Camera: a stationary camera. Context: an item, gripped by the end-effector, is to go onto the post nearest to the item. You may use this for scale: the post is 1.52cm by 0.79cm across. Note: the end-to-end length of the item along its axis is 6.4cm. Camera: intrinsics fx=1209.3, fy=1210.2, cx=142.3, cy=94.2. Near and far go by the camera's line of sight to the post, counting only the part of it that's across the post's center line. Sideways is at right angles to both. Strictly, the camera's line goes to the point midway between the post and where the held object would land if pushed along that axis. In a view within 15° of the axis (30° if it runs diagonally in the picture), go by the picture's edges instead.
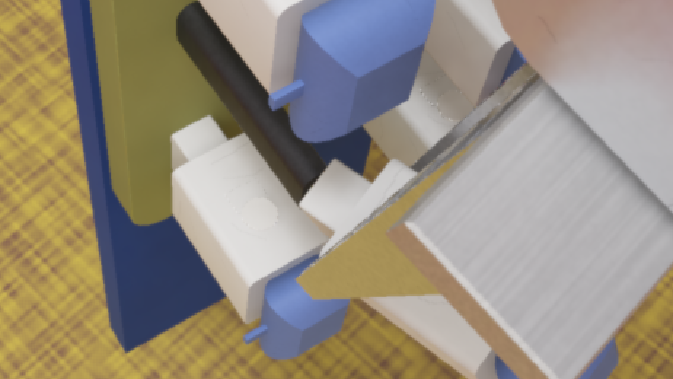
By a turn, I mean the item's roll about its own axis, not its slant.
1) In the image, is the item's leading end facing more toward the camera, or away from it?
away
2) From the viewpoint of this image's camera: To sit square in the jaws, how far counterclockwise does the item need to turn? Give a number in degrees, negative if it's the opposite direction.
-21
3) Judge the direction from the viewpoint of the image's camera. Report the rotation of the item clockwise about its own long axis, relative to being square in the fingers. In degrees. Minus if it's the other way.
-21
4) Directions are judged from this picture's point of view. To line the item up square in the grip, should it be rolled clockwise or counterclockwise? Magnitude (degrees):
21 degrees clockwise
